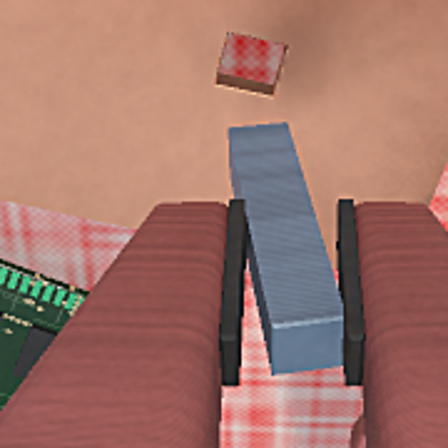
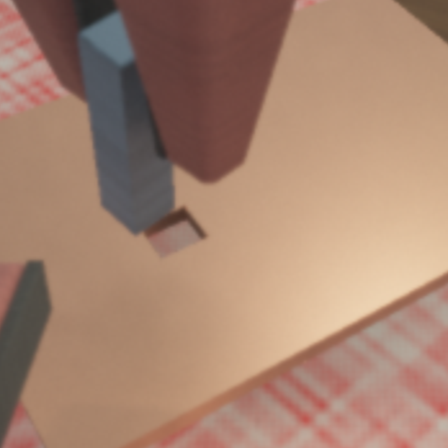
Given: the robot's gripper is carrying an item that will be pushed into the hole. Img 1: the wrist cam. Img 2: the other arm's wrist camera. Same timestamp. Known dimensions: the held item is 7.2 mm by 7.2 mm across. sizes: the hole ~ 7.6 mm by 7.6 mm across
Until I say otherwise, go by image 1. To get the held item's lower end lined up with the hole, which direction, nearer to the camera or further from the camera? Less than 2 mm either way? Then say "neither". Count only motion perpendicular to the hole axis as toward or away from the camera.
nearer

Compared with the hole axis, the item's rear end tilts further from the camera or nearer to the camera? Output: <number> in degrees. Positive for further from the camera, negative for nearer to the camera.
1.2

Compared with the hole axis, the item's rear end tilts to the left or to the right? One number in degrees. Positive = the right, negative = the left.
9.9

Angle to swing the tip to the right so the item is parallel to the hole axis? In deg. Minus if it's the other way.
9.9

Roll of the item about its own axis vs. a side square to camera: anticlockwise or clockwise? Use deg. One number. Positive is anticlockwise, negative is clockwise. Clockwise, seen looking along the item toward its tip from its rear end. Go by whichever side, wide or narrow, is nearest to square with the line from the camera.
-10.4

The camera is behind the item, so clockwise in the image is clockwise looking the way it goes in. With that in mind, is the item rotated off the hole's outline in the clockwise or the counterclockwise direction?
It's rotated off in the counterclockwise direction.

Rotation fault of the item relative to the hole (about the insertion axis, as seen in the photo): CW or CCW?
CCW
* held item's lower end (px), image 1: [257, 148]
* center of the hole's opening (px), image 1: [251, 65]
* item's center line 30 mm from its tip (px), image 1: [302, 322]
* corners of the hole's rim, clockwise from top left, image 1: [228, 33], [287, 46], [273, 97], [215, 84]
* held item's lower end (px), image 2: [138, 208]
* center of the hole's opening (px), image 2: [173, 231]
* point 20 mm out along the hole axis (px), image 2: [156, 131]
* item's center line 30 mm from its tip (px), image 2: [125, 56]
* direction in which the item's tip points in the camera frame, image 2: [-0.13, 0.60, 0.79]
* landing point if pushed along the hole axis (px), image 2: [148, 256]
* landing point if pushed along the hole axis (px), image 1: [260, 105]

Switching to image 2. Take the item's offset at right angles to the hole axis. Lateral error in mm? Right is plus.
-4 mm

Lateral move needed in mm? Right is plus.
4 mm
